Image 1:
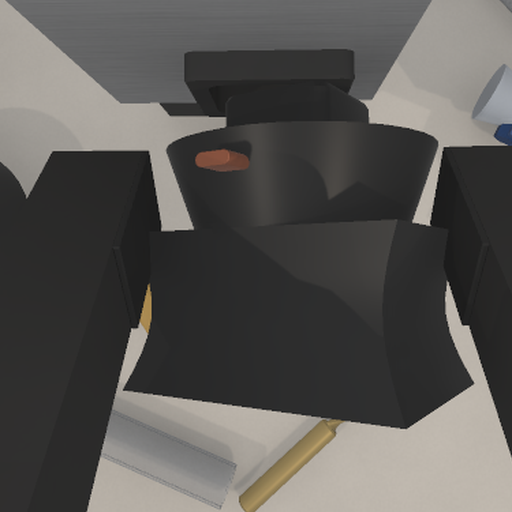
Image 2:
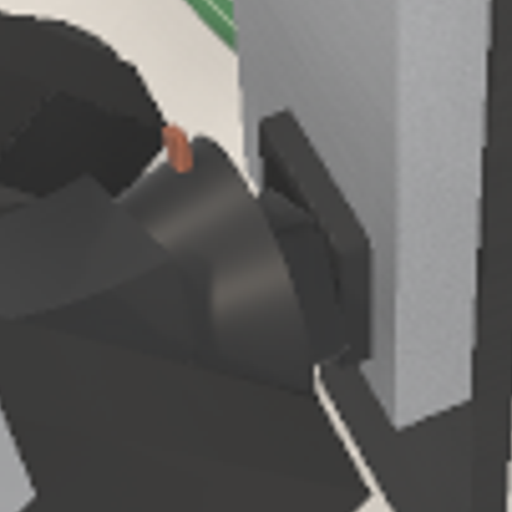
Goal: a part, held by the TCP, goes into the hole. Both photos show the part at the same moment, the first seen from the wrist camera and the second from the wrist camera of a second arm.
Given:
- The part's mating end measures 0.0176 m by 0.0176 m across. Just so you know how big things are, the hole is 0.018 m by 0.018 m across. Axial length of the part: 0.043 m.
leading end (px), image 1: (298, 102)
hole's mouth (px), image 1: (270, 100)
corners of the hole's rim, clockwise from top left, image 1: (206, 85), (332, 83), (323, 112), (219, 113)
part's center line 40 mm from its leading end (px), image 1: (302, 367)
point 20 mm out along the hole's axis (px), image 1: (271, 226)
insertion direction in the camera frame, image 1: [-0.01, -0.99, 0.14]
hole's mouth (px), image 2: (299, 245)
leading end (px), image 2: (310, 269)
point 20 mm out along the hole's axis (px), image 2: (147, 302)
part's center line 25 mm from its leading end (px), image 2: (115, 337)
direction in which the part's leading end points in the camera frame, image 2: [0.91, -0.27, 0.32]
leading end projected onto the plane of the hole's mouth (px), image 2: (313, 267)
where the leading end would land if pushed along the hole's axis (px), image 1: (298, 98)
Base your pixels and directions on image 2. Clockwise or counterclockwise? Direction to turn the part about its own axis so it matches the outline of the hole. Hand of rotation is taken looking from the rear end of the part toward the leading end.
clockwise
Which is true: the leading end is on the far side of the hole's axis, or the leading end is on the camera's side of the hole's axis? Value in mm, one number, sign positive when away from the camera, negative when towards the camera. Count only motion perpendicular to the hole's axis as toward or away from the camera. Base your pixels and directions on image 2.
-3
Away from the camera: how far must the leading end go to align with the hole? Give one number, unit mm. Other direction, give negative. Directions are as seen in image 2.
3
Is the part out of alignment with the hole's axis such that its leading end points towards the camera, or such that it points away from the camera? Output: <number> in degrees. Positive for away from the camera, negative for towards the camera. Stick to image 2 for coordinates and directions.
1
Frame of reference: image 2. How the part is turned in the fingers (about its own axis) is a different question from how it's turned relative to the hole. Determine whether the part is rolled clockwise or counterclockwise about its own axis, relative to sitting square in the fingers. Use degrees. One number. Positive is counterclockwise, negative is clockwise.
31
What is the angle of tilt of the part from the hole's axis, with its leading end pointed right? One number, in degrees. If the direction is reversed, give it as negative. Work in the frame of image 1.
0
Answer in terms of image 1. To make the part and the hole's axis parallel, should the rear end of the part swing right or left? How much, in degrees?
0 degrees
